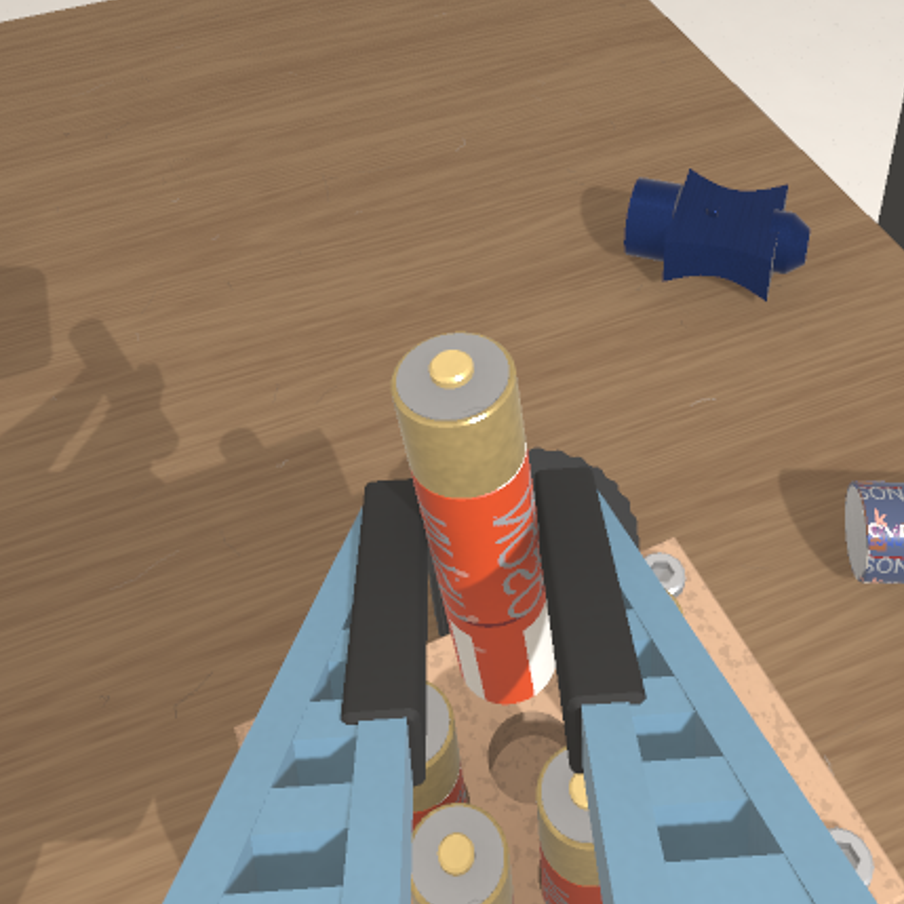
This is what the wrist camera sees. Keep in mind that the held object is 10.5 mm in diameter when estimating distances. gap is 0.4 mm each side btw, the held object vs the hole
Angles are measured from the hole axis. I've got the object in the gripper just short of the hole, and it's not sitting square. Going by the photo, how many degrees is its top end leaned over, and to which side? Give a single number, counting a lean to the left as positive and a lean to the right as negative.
3°

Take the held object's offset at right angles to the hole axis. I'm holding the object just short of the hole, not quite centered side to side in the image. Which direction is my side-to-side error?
Leftward.

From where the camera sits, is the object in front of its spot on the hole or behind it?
in front
